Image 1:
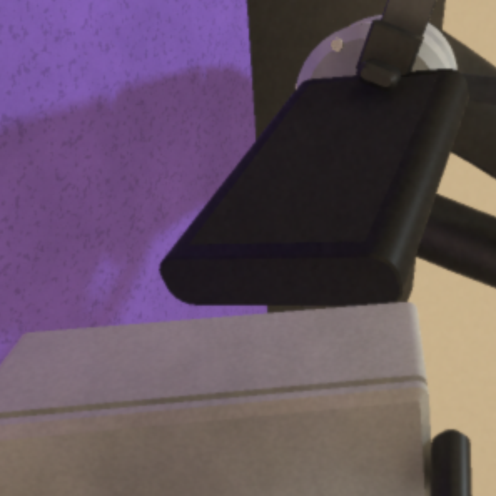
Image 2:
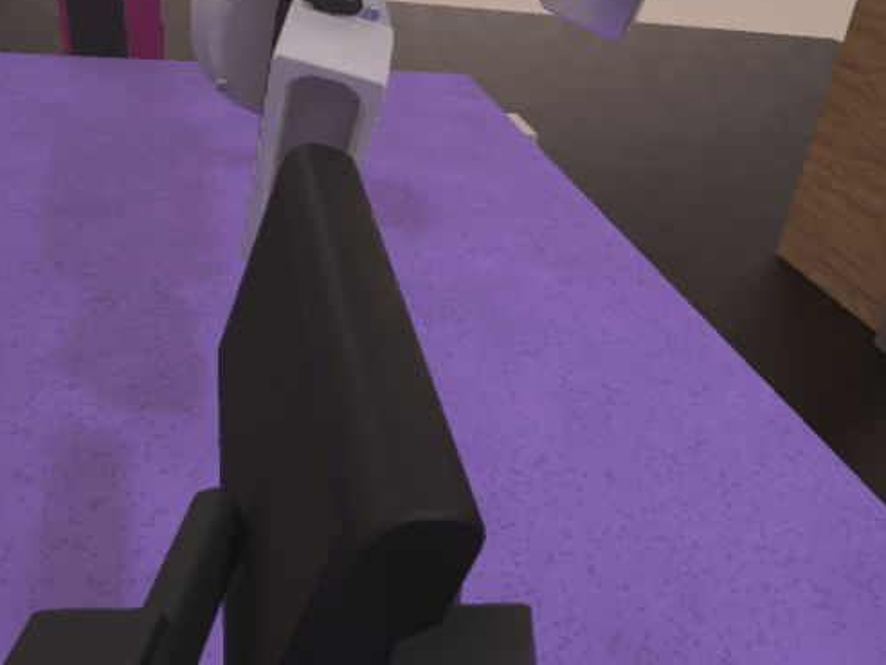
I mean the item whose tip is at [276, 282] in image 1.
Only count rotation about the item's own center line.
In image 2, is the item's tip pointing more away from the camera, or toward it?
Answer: away

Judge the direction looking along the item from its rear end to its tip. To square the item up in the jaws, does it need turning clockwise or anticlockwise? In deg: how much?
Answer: 29° anticlockwise

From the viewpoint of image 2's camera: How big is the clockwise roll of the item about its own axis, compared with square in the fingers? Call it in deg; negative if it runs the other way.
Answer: 29
